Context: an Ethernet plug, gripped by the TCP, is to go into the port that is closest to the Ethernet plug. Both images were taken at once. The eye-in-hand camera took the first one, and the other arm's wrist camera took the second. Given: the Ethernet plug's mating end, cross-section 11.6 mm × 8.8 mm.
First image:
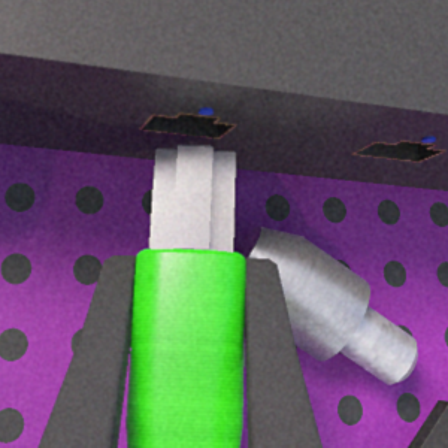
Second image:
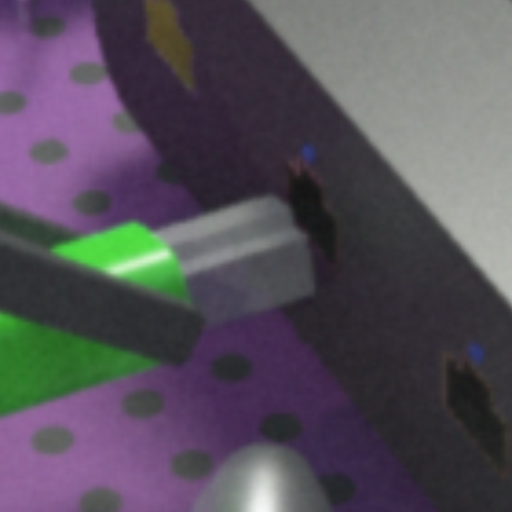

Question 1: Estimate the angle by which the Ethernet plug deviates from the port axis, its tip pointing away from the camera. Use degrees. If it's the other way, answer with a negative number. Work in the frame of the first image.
1
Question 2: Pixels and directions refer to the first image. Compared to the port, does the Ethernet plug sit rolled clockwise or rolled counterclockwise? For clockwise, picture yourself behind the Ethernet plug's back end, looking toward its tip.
counterclockwise
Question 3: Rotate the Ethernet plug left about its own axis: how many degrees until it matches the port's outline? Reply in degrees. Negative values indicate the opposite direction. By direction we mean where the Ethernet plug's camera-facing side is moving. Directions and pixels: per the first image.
-19
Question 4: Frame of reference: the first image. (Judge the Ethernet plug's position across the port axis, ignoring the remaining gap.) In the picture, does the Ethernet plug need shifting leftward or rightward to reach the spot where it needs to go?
It needs shifting leftward.
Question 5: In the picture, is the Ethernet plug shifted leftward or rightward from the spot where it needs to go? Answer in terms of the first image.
It's shifted rightward.
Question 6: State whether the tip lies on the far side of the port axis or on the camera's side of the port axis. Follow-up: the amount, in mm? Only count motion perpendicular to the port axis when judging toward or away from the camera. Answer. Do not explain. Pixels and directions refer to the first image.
2.0 mm to the far side
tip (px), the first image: (196, 155)
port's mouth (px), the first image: (187, 127)
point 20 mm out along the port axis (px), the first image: (183, 263)
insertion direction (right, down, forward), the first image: [0.02, -0.94, 0.35]
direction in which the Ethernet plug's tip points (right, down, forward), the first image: [0.04, -0.93, 0.37]
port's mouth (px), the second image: (312, 216)
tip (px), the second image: (290, 247)
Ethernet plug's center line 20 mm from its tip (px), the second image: (122, 302)
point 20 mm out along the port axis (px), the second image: (147, 274)
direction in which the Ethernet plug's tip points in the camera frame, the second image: [0.89, -0.33, 0.31]
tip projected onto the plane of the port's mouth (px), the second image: (321, 236)
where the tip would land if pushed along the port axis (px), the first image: (196, 131)
